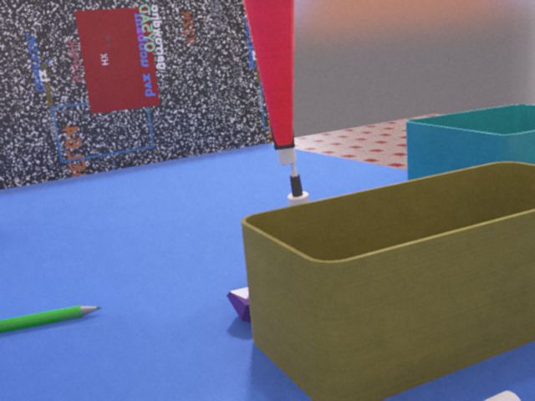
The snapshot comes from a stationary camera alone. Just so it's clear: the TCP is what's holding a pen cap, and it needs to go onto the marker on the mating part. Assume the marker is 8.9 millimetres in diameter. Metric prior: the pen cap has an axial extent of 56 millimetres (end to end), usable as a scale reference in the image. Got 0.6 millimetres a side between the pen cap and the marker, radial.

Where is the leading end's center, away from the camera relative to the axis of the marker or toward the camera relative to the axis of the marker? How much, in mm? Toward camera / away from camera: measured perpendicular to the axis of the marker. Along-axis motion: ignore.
Hard to tell from this view: probably between 2.0 mm toward and 10.0 mm away. A closer look or another angle would help.
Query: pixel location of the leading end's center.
(288, 162)
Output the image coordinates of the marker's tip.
(292, 162)
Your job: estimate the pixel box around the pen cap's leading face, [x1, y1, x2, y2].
[279, 159, 296, 165]
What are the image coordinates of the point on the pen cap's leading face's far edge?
(287, 159)
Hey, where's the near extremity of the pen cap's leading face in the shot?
(288, 164)
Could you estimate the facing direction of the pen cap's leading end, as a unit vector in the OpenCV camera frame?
[0.20, 0.92, 0.34]
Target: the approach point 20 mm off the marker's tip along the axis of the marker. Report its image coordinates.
(288, 136)
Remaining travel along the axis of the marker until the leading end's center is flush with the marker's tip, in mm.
0.8 mm
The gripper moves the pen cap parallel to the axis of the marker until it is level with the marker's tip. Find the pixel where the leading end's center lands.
(288, 163)
